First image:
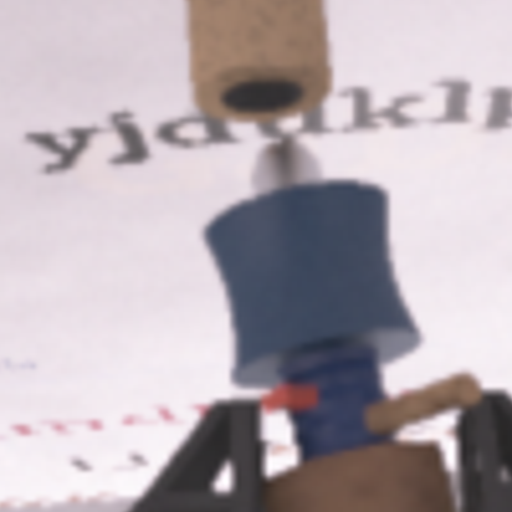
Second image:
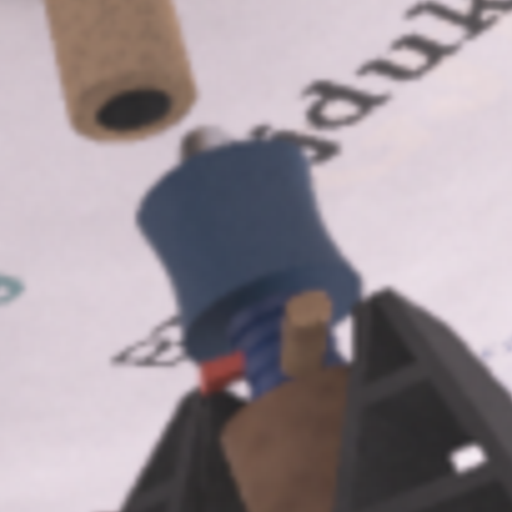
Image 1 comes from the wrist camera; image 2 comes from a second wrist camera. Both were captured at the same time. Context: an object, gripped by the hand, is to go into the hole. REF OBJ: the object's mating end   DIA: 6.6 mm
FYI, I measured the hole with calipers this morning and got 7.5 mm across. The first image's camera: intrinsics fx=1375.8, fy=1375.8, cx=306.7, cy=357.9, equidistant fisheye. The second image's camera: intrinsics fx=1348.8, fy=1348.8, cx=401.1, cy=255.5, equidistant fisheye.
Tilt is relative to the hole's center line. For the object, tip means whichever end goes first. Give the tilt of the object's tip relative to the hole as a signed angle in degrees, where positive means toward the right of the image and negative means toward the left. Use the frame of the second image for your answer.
-5.2°
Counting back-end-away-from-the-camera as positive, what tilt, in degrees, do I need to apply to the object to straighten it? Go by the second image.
4.6 degrees
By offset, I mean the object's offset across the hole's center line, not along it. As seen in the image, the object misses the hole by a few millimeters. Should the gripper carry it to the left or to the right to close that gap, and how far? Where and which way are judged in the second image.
To the left, 5.6 mm
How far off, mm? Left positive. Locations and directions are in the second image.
-5.6 mm
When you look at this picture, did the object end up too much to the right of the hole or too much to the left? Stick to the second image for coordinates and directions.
right
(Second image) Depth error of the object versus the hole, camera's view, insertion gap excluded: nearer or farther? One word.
farther
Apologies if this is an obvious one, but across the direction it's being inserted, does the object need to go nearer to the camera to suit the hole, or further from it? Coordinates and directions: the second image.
nearer
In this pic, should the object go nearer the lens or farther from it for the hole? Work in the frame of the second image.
Nearer
